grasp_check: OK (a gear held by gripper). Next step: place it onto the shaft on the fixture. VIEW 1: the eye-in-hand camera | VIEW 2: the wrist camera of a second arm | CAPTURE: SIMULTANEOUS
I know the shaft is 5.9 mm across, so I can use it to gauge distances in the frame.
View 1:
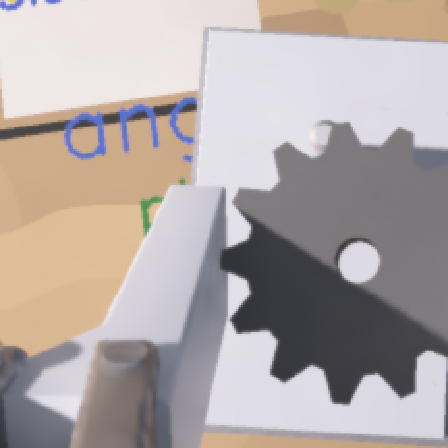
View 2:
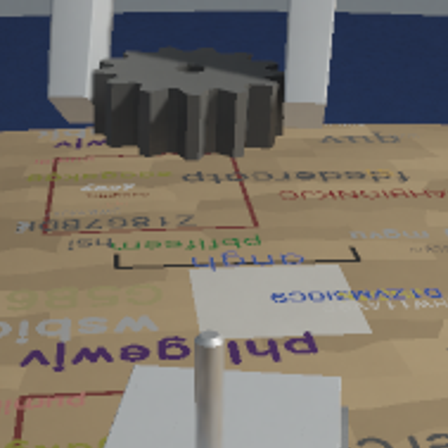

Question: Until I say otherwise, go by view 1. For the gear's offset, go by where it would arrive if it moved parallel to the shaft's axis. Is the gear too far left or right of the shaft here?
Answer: right

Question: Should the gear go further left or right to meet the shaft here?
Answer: left

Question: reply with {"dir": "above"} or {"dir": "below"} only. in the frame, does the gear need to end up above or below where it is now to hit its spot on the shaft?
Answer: {"dir": "above"}

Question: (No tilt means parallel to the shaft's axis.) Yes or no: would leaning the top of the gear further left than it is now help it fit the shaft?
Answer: no
